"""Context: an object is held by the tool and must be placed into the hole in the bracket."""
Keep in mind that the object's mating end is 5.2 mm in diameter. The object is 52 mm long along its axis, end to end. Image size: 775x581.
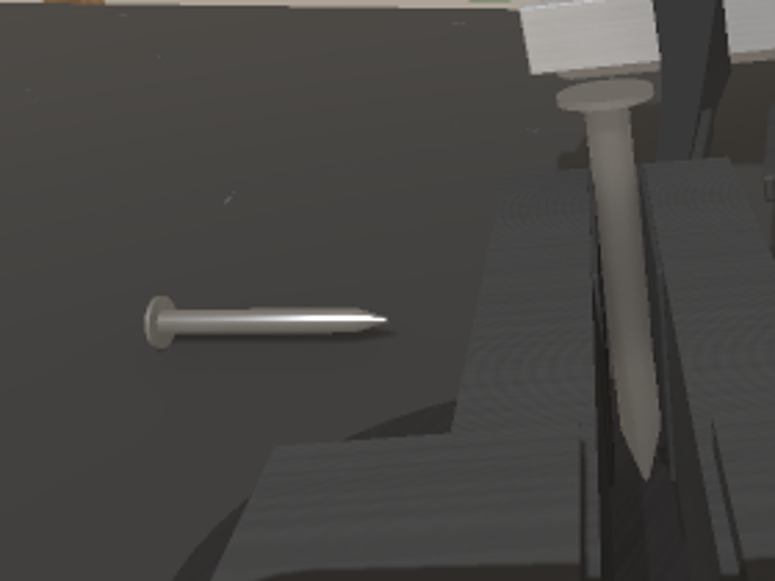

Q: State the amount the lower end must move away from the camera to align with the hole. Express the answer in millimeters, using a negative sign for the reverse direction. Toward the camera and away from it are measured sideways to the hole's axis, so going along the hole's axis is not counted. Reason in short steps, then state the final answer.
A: Lower end at (646, 477), hole at (679, 454)
Gap along the axis ≈ 0.2 mm
Pushed straight in, it lands at (646, 478)
Its miss has a component of 22.5 px closer to the camera
Scale that way ≈ 3.93 px/mm
Offset = 22.5 / 3.93 = 5.7 mm
Answer: 5.7
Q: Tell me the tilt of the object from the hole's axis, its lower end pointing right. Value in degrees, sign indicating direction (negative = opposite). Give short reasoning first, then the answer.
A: Lower end at (646, 477)
50 mm back along its center line: (606, 110)
If it were straight, that would be at (620, 107)
The difference has a component of 13.4 px left
At about 8.46 px/mm, that's 13.4 / 8.46 = 1.6 mm
Its top leans asin(1.6 / 50) = 2° that way, so its lower end points right
Answer: 2
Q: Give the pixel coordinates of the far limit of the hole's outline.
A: (678, 442)
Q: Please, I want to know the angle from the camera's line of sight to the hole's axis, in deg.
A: 60
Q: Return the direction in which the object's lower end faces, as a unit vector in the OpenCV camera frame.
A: [0.11, 0.94, 0.31]
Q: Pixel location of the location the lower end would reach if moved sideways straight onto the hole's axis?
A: (679, 453)
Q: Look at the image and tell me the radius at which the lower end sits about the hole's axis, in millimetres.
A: 7.4
